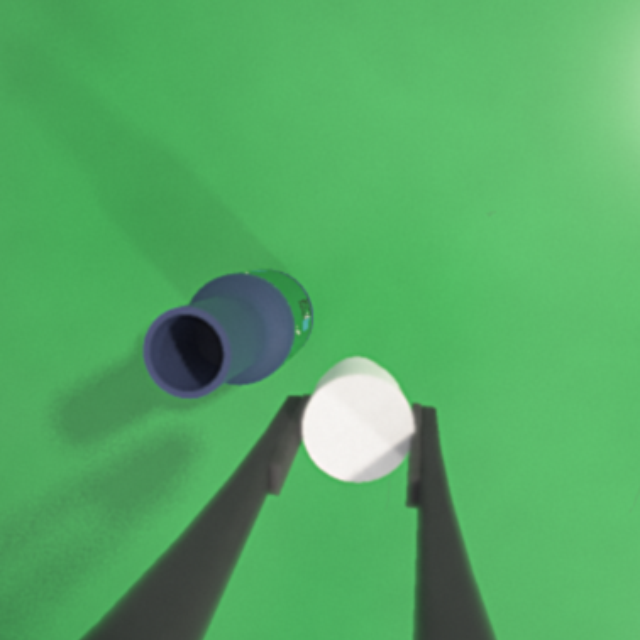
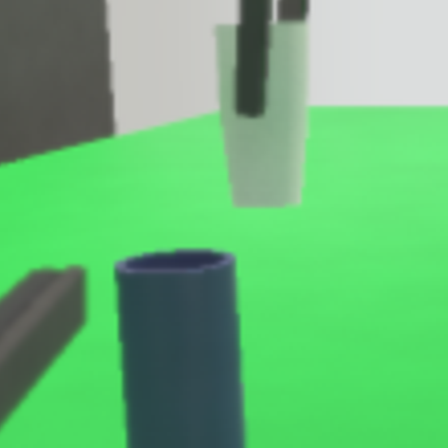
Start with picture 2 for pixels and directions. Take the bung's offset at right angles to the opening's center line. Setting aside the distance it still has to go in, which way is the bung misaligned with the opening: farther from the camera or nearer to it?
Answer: Farther
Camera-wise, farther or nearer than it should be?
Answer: Farther
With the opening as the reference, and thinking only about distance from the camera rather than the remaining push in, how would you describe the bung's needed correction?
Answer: Closer to the camera
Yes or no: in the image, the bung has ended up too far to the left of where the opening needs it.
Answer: No
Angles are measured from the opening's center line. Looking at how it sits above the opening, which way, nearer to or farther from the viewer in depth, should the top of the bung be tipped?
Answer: Toward the viewer
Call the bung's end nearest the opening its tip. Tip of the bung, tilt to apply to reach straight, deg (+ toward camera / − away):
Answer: -5°
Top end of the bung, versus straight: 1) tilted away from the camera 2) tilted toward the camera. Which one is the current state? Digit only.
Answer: 1
